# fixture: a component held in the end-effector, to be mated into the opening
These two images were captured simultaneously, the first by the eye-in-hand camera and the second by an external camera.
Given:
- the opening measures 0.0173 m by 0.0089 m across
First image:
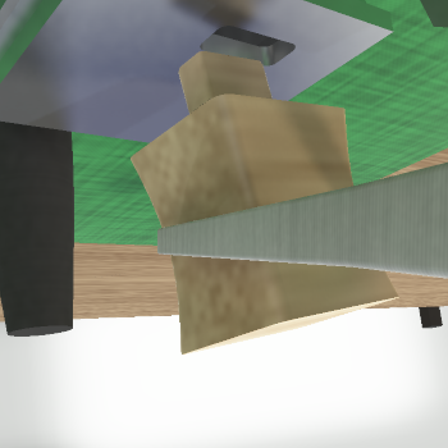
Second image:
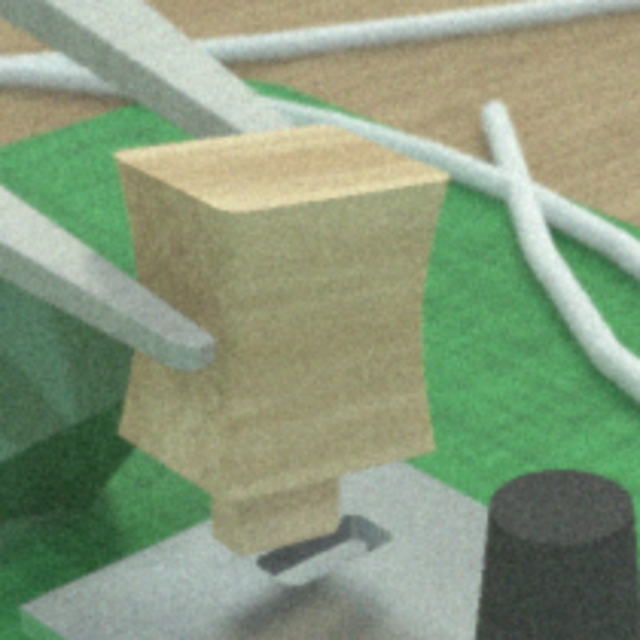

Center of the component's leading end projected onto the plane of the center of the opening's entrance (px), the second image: (278, 569)
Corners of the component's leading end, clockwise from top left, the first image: (177, 69), (200, 50), (262, 61), (238, 78)
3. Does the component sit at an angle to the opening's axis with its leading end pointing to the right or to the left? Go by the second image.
Left
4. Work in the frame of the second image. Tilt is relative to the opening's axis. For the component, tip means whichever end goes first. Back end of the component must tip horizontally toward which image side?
Left
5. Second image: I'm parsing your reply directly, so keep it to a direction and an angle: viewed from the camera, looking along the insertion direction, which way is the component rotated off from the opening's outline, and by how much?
clockwise 5°
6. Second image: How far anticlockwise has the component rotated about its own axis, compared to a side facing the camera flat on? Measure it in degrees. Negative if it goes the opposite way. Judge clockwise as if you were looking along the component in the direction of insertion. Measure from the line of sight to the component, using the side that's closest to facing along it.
34
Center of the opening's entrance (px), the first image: (248, 47)
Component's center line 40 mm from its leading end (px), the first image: (281, 285)
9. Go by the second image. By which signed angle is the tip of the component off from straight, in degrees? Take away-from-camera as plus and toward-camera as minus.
-6°
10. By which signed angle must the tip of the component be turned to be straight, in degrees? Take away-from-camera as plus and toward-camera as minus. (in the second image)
+6°
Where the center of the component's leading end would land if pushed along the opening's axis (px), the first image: (216, 37)
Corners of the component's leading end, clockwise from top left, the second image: (211, 537), (308, 512), (338, 531), (241, 557)
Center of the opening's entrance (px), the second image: (324, 549)
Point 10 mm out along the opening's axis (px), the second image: (320, 481)
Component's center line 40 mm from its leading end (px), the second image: (282, 224)
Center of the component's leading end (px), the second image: (275, 534)
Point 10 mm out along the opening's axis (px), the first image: (256, 98)
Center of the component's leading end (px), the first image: (220, 65)
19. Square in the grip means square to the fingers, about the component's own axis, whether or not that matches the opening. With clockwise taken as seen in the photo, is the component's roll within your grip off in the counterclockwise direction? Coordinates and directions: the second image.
No
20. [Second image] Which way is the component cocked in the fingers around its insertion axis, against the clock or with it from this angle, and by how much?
With the clock, 13°
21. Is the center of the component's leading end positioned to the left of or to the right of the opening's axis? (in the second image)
Left
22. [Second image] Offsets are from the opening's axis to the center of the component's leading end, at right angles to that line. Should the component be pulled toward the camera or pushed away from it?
pushed
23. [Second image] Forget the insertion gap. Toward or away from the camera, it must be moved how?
Away from the camera
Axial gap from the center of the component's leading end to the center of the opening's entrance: 5.3 mm
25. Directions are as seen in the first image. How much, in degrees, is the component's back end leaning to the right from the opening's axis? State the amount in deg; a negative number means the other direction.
7
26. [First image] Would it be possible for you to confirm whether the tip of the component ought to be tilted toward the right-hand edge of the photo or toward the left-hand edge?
It ought to be tilted toward the right-hand edge.
